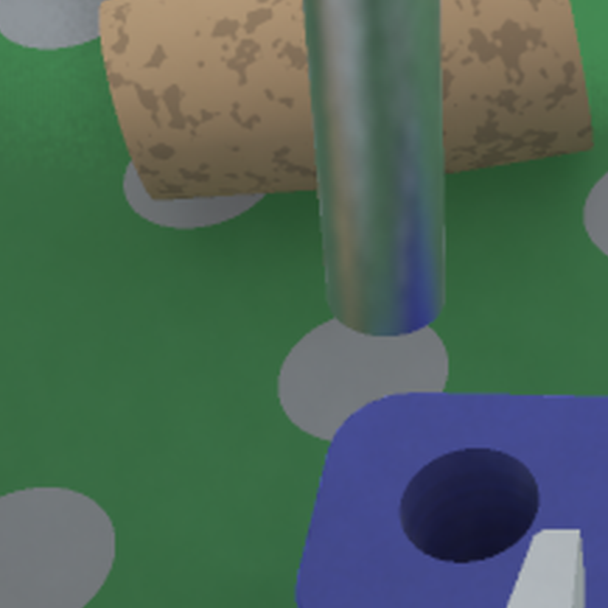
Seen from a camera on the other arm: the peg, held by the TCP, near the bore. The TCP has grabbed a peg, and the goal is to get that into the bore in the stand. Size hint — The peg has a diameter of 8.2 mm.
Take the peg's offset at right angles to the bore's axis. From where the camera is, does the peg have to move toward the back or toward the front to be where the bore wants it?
front
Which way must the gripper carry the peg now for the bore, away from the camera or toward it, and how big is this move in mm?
Toward the camera, 8.7 mm.
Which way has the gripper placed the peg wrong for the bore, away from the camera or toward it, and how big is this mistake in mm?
Away from the camera, 8.7 mm.
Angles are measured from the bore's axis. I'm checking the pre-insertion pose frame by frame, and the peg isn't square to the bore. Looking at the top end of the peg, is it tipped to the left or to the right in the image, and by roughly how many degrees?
To the right, about 9.8°
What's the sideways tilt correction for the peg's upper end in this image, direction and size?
Left, 9.8°
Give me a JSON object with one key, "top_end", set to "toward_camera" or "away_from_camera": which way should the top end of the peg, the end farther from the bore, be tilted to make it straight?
{"top_end": "toward_camera"}
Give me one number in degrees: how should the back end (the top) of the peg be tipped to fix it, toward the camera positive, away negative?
+2.1°
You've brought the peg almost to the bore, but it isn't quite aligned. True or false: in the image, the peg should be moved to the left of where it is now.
False
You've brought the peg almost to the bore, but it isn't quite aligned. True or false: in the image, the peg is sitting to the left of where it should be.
True
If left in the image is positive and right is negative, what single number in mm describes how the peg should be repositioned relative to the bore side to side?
-1.6 mm
